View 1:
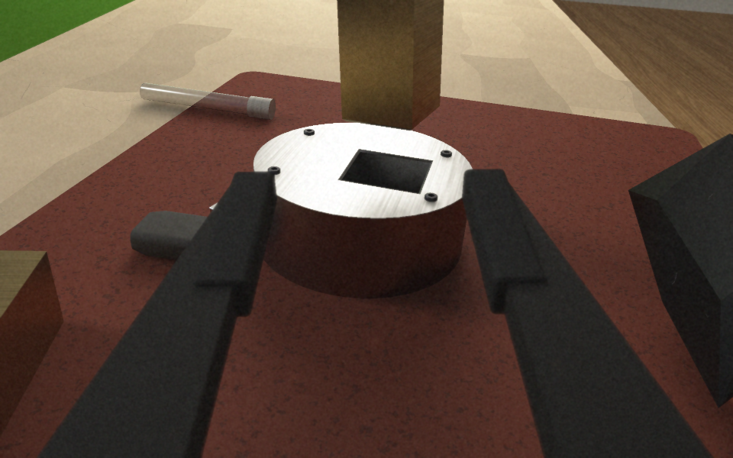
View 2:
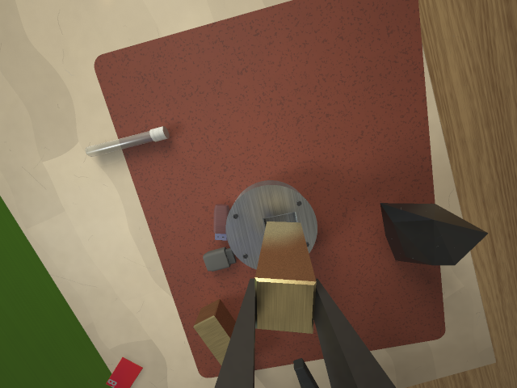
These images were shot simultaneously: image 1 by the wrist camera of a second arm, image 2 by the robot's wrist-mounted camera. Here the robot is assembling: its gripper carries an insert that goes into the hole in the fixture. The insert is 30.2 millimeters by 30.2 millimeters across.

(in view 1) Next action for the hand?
Swing the insert's rear end 5° right, pivoting on its tip. Turn it 12° counterclockwise, as seen from its rear end. Shift the insert 3 mm closer to the camera. Then guide it straight in.
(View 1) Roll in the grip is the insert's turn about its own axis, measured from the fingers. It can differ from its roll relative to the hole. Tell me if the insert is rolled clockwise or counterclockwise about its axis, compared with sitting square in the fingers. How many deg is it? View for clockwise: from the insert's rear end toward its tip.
0°
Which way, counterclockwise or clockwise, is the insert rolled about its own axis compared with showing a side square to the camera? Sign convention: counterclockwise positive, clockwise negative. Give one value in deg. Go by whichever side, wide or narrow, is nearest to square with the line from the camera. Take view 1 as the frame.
-24
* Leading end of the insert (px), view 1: (392, 115)
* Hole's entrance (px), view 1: (387, 169)
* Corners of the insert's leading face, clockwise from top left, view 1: (346, 121), (376, 101), (436, 109), (410, 130)
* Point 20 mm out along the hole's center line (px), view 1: (391, 125)
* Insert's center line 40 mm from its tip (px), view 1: (392, 13)
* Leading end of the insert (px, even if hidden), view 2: (283, 237)
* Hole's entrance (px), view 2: (282, 230)
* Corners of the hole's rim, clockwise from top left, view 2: (263, 219), (294, 212), (300, 242), (270, 248)
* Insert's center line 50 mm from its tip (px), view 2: (283, 266)
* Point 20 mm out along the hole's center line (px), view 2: (284, 238)
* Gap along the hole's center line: 23 mm
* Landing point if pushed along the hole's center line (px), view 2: (281, 228)
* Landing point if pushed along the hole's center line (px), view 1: (387, 167)
